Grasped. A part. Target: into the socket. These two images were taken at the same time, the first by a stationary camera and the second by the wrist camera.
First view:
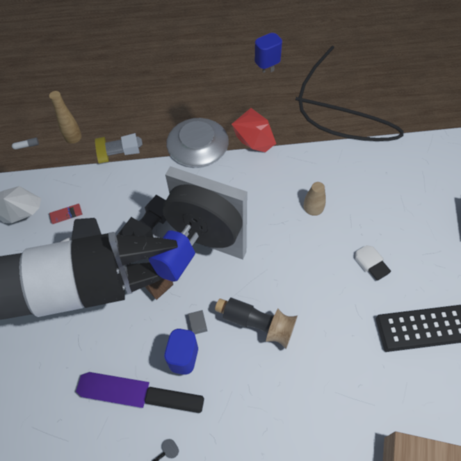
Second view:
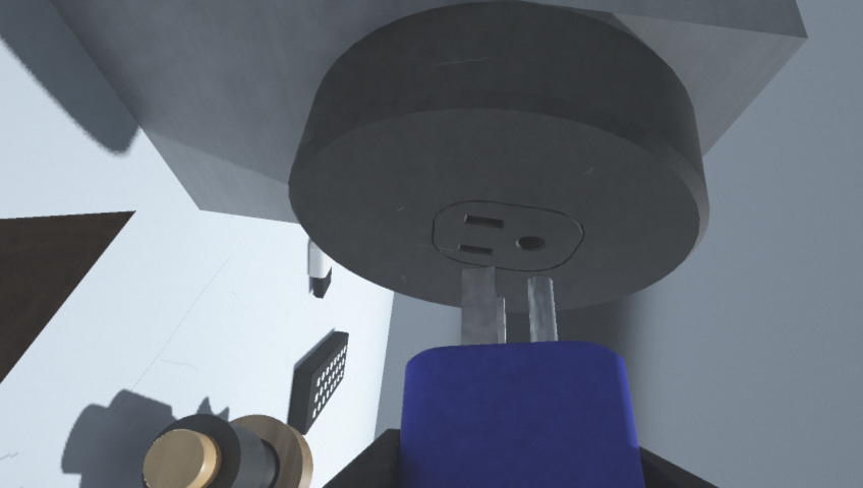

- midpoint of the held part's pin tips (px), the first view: [190, 229]
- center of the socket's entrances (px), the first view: [195, 223]
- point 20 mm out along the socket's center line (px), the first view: [187, 238]
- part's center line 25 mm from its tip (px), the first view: [178, 247]
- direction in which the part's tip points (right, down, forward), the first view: [0.47, -0.73, 0.50]
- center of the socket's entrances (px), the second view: [504, 240]
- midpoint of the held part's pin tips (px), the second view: [509, 281]
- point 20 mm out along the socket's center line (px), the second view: [497, 330]
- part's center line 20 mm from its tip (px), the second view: [513, 379]
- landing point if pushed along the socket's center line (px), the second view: [512, 239]
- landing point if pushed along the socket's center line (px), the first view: [194, 222]
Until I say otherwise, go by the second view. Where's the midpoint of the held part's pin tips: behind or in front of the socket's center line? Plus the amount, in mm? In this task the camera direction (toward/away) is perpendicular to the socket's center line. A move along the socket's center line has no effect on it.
0 mm
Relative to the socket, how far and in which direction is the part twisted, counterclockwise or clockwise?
It's twisted 18° counterclockwise.
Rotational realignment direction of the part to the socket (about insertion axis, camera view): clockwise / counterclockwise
clockwise
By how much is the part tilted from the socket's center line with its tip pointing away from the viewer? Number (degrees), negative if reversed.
5
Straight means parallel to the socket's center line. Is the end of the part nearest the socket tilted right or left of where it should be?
left
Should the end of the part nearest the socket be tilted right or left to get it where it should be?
right
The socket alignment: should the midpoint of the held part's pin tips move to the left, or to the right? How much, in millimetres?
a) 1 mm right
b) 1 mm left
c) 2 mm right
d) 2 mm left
d
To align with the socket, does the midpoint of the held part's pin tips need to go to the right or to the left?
left
